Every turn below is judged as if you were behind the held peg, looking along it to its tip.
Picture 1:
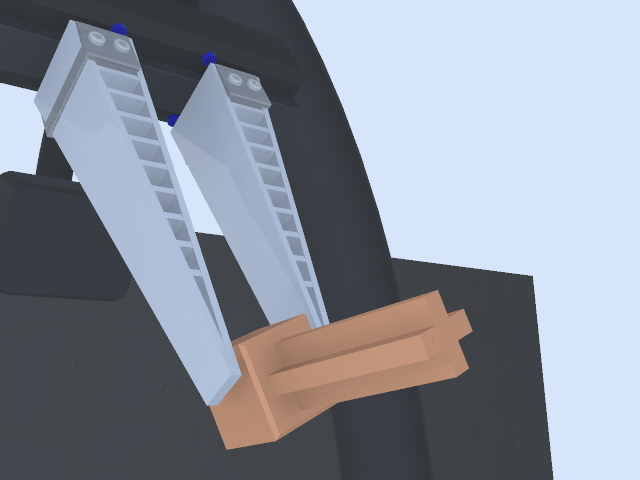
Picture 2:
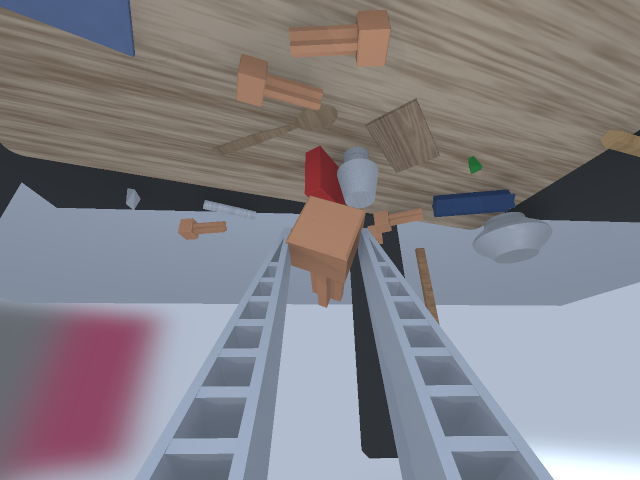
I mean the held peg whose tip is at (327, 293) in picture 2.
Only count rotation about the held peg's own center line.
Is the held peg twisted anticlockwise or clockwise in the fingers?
Clockwise
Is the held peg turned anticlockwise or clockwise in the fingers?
Clockwise
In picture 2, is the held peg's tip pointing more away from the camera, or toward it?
Away
